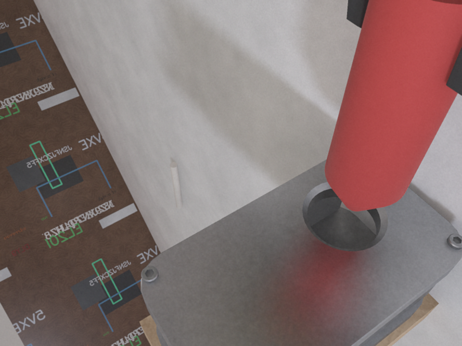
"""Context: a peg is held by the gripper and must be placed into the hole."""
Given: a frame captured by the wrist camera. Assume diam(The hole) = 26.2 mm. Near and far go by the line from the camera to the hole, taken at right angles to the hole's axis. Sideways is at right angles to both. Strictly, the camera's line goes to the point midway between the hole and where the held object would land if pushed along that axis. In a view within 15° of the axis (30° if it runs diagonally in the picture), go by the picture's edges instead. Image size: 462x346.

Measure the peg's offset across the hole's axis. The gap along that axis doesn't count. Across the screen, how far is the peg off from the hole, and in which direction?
1.8 mm to the right

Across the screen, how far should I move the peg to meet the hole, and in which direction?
1.8 mm to the left
